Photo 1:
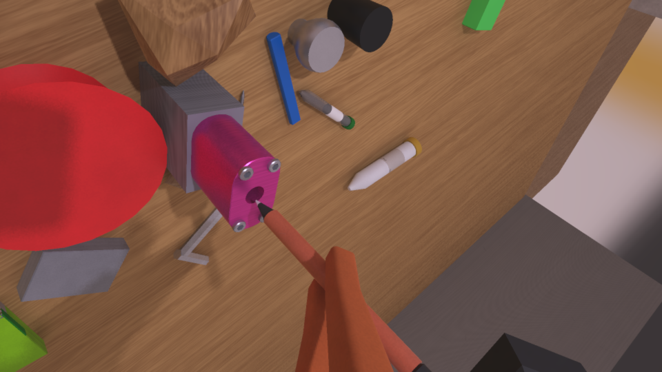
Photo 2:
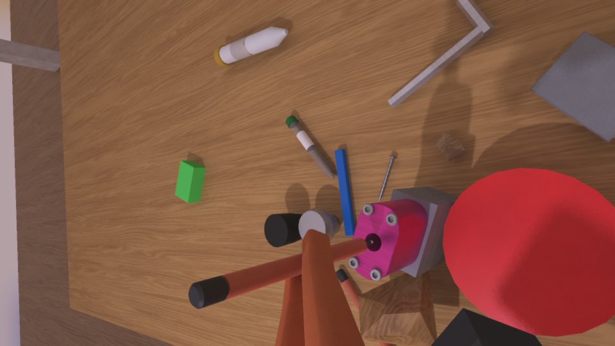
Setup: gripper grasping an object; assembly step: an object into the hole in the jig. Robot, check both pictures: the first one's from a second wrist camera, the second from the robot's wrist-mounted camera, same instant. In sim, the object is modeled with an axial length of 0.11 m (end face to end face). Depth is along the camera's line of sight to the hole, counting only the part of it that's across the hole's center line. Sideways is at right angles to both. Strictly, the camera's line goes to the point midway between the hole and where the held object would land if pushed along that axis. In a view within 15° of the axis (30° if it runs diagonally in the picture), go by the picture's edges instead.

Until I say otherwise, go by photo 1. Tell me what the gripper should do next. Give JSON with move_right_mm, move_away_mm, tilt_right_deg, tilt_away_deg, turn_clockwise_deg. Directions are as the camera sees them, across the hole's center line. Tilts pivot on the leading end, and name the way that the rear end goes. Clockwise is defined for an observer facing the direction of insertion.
{"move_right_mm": 1.4, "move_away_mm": -0.4, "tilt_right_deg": -1, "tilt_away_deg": 0, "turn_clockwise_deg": 0}

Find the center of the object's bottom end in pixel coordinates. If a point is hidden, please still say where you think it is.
(256, 200)

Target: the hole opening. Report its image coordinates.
(254, 195)

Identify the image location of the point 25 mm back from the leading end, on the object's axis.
(287, 234)

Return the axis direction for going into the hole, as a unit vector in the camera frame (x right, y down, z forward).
[-0.64, -0.58, 0.50]

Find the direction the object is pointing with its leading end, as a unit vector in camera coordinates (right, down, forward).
[-0.65, -0.57, 0.51]

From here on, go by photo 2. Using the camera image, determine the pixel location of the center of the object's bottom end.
(372, 241)

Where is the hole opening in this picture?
(373, 242)

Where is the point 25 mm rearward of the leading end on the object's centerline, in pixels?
(346, 249)

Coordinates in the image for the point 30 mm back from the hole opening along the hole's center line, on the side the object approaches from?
(342, 251)

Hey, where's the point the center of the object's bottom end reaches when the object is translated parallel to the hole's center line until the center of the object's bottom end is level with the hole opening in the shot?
(375, 240)

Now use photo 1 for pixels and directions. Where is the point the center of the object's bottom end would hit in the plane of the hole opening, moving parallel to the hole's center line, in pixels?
(253, 197)

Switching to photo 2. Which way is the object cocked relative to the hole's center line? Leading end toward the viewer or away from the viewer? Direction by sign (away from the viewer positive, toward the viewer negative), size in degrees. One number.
-1
